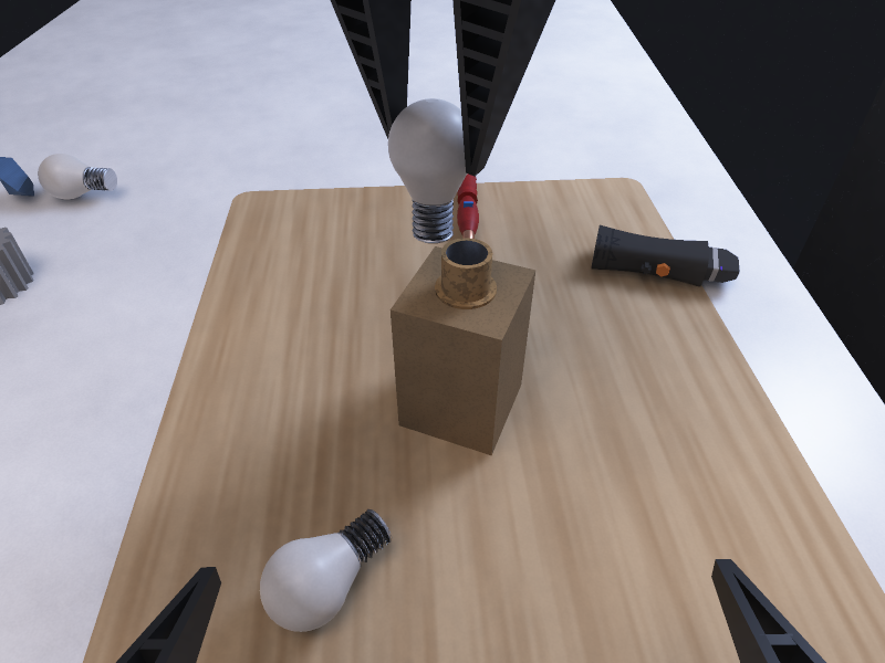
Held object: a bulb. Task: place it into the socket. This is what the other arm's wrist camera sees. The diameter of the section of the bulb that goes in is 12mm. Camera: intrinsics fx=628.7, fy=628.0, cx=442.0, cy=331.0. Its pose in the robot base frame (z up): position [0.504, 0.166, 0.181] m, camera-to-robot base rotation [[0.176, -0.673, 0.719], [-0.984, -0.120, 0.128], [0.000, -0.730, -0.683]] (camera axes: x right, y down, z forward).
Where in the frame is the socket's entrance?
[466, 252]
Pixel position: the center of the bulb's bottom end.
[432, 235]
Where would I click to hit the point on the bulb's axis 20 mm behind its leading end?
[432, 168]
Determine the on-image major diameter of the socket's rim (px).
42
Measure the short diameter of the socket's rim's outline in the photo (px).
25
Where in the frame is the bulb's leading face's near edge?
[432, 244]
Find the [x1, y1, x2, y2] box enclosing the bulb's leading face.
[413, 226, 452, 244]
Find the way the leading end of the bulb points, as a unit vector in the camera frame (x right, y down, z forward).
[-0.01, 0.82, 0.58]
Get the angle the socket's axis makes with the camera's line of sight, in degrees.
54
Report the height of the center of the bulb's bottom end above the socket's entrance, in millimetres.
6.0
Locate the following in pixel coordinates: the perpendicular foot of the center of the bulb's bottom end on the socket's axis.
[467, 235]
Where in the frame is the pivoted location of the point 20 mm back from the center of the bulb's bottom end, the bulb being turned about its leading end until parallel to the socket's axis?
[432, 173]
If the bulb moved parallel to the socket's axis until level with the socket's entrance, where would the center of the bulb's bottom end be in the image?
[432, 251]
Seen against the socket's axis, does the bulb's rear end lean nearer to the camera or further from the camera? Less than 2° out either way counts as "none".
Further
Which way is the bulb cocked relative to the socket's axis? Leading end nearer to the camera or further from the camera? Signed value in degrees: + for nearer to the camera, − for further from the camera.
8
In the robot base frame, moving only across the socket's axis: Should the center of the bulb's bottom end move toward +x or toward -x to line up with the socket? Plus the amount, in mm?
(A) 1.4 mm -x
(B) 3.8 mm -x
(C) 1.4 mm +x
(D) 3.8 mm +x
C
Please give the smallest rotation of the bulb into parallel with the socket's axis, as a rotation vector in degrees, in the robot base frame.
[1, -8, 0]
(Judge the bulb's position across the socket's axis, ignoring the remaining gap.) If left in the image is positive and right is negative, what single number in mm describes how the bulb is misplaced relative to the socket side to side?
+10.1 mm
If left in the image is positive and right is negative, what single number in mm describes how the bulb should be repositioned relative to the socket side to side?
-10.1 mm
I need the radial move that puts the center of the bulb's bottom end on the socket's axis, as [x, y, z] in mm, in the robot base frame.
[1.4, -10.0, 0.0]
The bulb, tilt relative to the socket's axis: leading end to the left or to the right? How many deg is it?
0°
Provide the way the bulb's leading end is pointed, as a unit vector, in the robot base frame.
[-0.14, -0.02, -0.99]
